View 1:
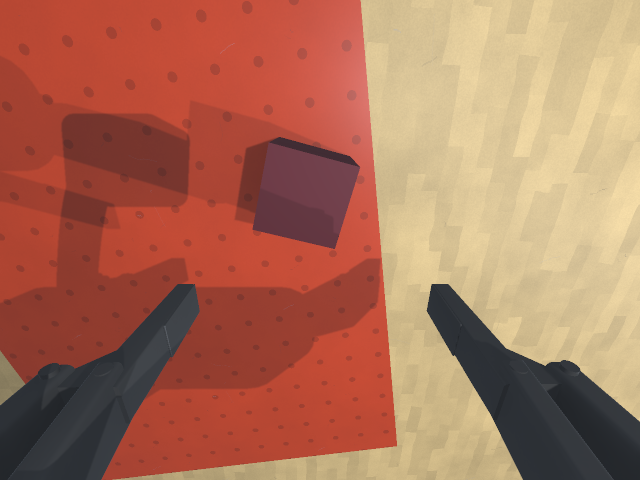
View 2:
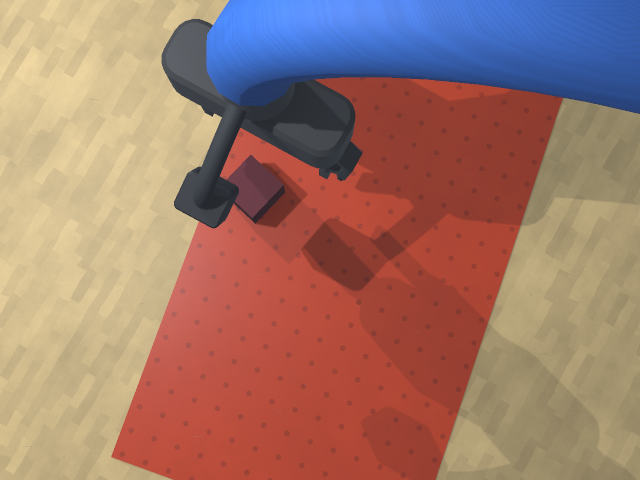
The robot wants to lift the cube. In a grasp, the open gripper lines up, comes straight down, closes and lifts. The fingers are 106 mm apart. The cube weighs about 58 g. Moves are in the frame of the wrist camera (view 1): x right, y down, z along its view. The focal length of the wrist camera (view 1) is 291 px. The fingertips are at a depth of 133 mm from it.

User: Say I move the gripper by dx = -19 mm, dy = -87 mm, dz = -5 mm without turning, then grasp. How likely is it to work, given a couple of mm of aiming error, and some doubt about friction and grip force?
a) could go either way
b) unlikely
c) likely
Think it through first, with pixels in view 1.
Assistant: Open fingertips: (149, 102) and (390, 105)
Their height above the table: 25 mm
Way in: clear.
Between the pads: nothing. They close 8 mm to the side of it.
Answer: b

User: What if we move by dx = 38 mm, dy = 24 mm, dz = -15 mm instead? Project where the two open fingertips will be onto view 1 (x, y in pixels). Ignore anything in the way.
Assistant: (275, 366) and (535, 364)

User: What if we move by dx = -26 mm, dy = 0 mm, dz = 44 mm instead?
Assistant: (184, 283) and (359, 283)

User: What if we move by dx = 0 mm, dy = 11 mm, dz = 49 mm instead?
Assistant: (230, 300) and (399, 300)

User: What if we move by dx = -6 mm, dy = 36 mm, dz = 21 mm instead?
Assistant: (203, 358) and (402, 357)

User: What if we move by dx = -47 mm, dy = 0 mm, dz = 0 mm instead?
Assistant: (93, 297) and (326, 297)

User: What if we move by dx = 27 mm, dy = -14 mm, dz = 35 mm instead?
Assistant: (270, 260) and (452, 261)

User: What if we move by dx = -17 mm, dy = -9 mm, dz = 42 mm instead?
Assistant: (198, 268) and (374, 268)
